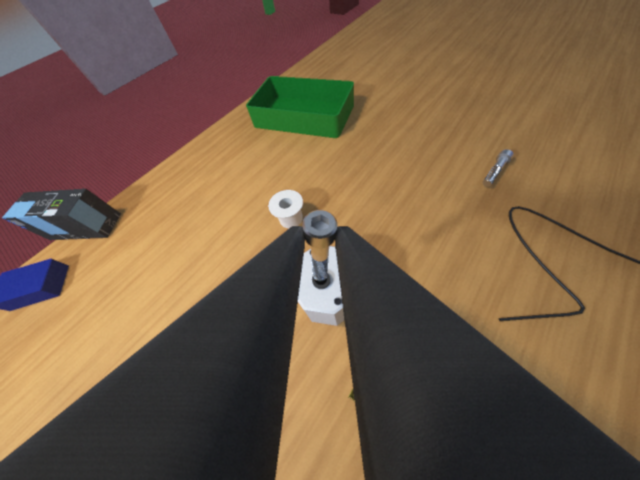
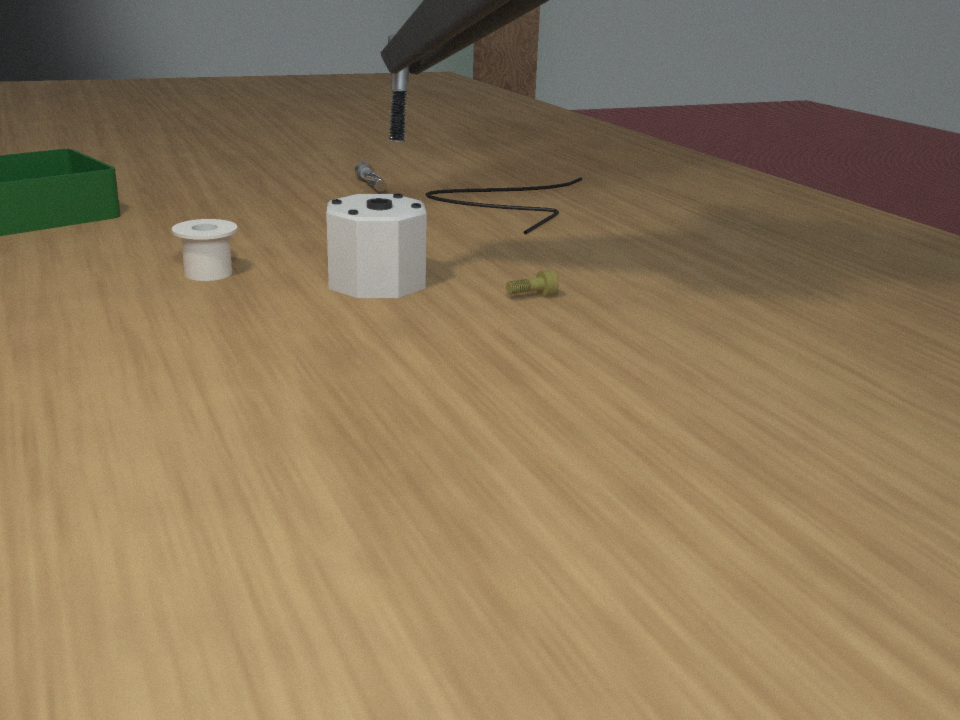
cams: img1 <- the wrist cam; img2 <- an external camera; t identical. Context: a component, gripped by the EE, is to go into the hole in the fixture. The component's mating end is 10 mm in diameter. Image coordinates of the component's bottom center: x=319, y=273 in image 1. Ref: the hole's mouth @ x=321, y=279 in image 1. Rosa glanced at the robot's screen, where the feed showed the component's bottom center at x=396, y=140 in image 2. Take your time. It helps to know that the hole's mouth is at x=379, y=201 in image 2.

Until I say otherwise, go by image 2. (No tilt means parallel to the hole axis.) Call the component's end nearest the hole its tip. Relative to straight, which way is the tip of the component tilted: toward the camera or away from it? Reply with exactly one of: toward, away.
toward
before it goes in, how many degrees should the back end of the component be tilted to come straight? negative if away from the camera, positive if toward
+6°
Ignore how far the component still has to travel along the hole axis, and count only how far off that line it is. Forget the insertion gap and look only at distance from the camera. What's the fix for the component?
Move it away from the camera.
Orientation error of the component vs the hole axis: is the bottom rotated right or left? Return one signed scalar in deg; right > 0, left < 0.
-3
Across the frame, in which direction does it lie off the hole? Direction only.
right
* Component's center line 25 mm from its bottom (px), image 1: x=319, y=256
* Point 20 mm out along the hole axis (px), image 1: x=318, y=269
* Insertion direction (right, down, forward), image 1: [0.11, 0.50, 0.86]
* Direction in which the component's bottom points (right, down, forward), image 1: [0.00, 0.51, 0.86]
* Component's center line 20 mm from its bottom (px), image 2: x=398, y=105
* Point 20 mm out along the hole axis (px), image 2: x=379, y=167
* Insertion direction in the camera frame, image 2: [-0.03, 0.92, 0.39]
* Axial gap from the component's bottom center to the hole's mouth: 36.1 mm
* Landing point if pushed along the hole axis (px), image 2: x=396, y=202
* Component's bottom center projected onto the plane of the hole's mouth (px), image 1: x=325, y=291
